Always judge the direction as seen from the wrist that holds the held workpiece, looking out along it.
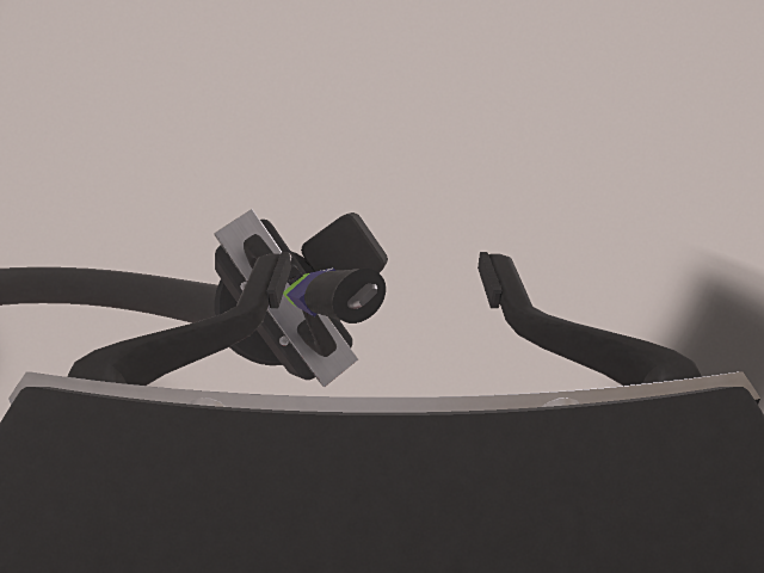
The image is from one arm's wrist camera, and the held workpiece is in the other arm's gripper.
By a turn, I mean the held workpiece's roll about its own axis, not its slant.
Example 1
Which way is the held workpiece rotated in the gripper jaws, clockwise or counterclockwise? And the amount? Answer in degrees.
6° clockwise
